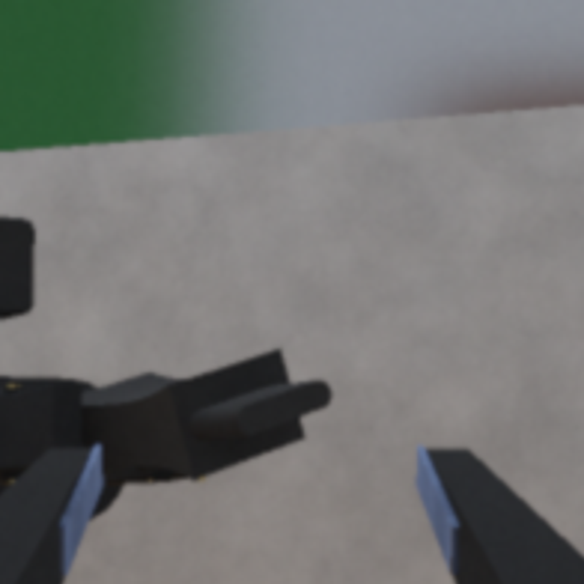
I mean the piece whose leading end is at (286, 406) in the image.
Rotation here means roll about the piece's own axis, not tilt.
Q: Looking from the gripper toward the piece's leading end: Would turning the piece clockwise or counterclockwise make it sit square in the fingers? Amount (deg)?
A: counterclockwise, 17 degrees
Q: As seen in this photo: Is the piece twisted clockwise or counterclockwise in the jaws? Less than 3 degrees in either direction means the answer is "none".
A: counterclockwise
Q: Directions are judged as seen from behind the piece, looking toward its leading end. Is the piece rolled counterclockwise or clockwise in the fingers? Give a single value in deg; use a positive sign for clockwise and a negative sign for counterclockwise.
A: 17
